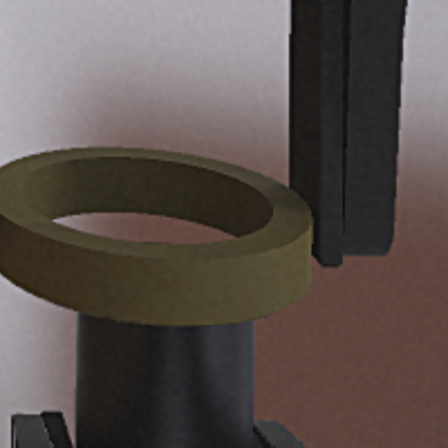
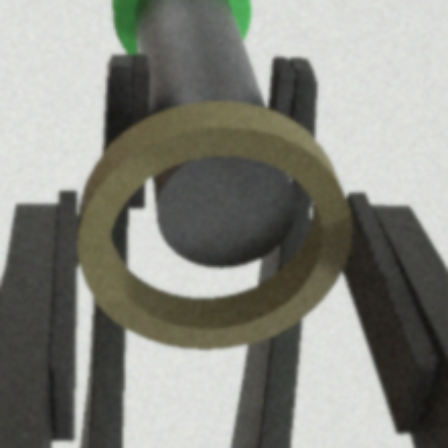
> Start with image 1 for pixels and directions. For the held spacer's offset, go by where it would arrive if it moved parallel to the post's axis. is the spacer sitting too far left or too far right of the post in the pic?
too far left
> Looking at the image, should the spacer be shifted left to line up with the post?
No
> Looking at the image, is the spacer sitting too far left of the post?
Yes
